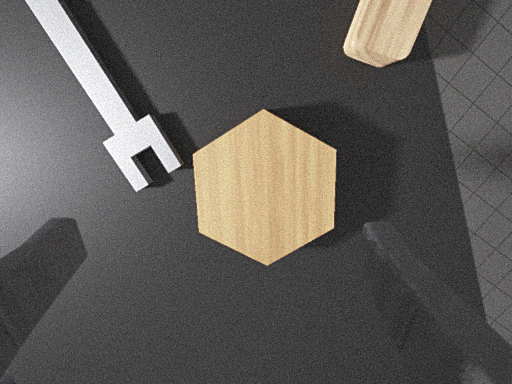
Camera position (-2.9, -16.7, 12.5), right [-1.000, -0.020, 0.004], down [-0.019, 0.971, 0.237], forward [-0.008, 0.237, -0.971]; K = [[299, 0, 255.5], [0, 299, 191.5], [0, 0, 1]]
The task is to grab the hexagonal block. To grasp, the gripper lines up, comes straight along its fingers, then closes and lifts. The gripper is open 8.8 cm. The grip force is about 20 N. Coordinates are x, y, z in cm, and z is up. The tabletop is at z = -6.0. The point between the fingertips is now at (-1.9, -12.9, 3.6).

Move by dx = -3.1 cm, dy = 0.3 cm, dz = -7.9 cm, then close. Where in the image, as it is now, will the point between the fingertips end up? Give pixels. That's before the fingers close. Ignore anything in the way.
(290, 192)

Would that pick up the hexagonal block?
No.

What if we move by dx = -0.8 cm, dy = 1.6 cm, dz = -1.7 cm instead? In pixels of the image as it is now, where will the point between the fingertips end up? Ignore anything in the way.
(247, 260)

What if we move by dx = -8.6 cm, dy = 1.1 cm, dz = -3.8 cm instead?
(421, 232)
